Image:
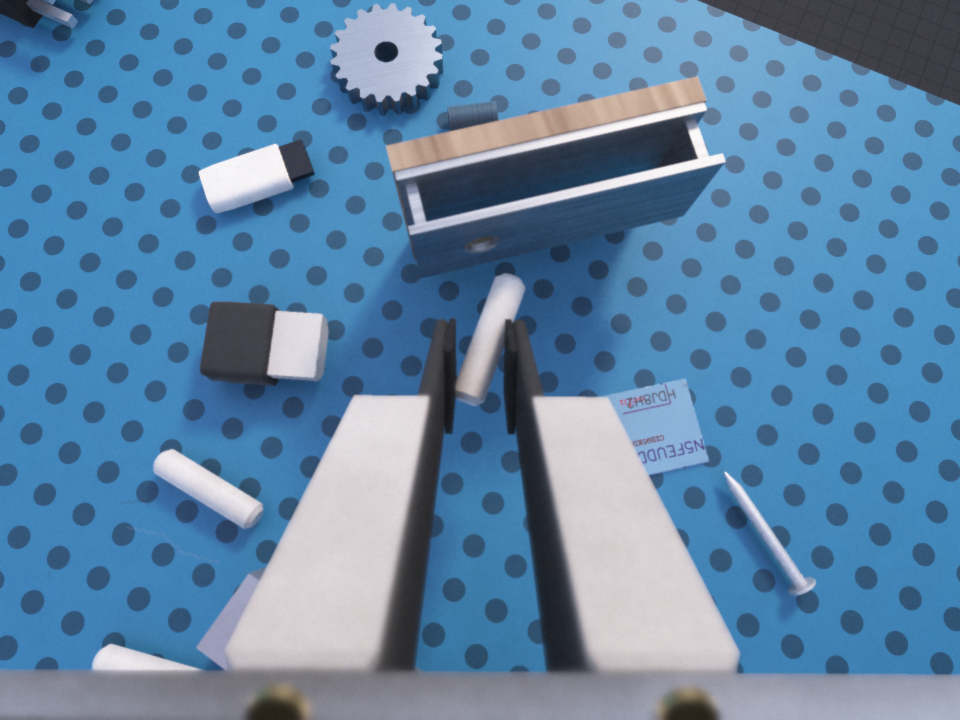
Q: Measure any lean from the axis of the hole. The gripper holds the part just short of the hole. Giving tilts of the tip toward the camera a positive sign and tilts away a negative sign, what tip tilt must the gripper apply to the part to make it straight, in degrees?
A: +5°
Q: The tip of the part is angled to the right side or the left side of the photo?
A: It is angled to the right side.
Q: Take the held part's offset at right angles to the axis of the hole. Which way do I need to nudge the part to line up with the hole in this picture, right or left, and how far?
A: Left, 5.9 mm
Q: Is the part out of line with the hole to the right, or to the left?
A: right
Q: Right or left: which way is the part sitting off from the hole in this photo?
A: right
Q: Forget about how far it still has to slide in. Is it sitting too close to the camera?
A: No
